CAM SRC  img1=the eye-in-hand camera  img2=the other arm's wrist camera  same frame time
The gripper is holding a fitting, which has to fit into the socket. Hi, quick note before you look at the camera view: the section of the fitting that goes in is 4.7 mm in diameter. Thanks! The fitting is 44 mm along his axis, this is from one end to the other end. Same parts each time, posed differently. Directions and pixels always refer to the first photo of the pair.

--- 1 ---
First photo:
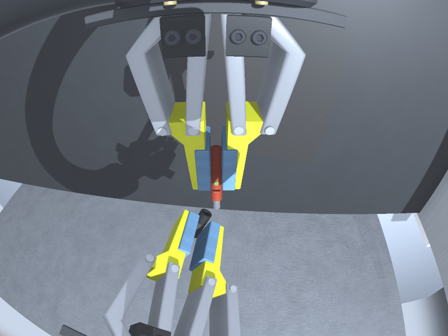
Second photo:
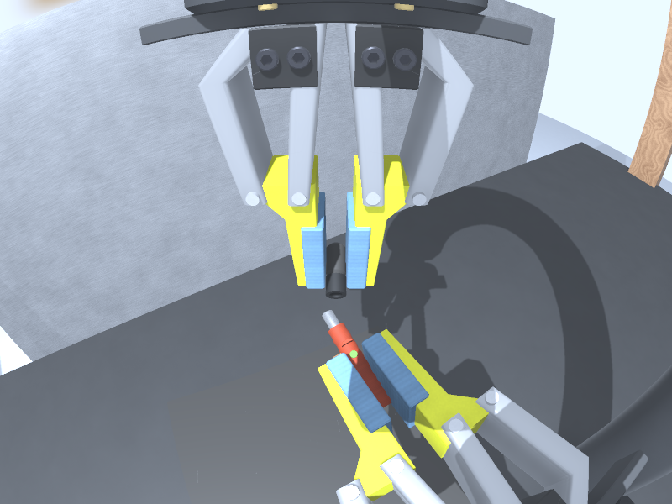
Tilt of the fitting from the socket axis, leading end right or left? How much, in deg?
Right, 28.5°
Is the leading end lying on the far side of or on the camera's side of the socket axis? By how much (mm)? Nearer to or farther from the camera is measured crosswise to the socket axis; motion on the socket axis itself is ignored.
Camera's side, 0.6 mm
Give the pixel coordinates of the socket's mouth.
(206, 212)

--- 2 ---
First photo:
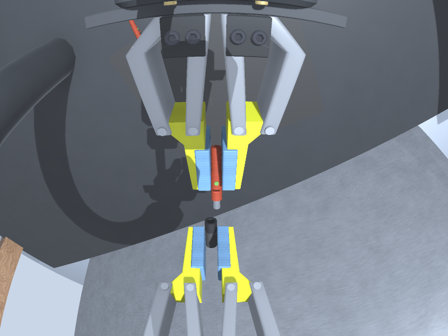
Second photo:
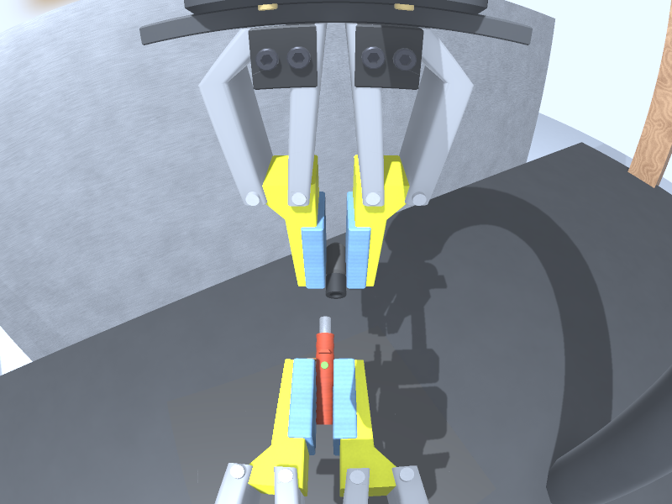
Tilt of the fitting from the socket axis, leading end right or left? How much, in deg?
0.0°
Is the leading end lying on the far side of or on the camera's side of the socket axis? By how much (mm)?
Far side, 2.8 mm
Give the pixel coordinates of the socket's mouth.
(210, 220)
